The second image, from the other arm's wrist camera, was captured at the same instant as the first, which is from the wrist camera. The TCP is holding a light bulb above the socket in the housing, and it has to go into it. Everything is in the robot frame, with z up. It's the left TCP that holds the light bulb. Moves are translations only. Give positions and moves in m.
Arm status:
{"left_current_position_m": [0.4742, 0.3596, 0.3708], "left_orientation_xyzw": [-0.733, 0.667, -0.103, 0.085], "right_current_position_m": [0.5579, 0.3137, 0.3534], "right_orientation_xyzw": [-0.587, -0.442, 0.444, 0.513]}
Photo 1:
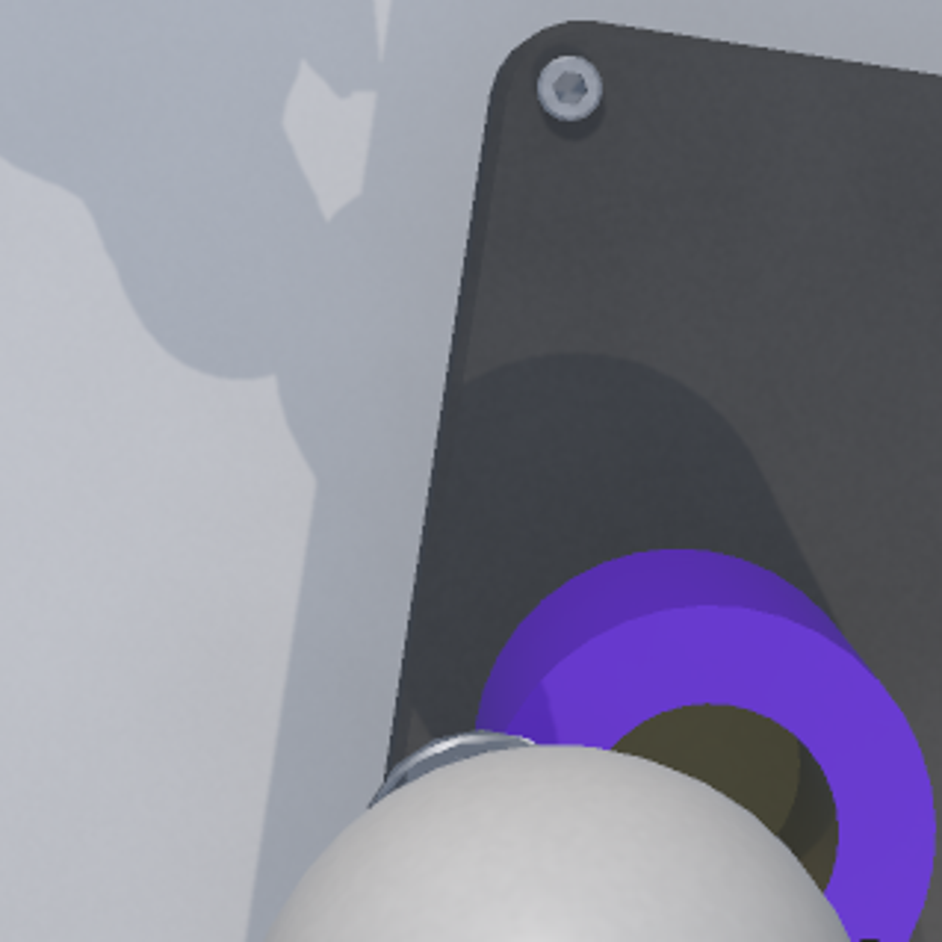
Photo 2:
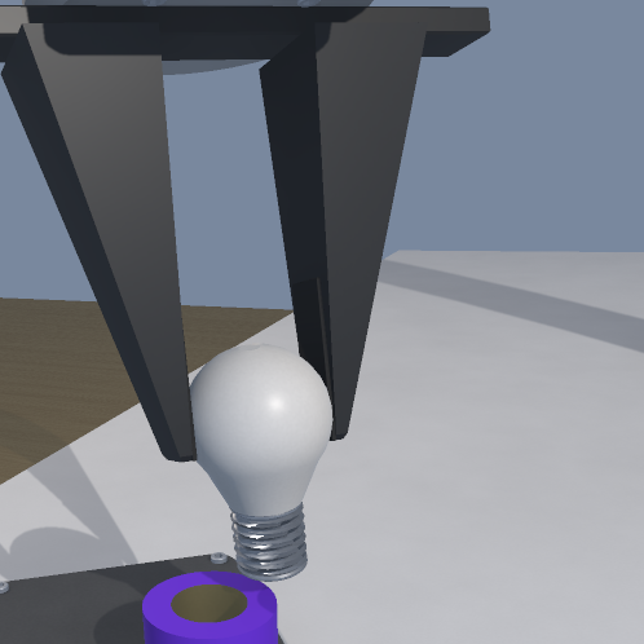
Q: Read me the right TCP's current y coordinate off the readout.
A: 0.3137
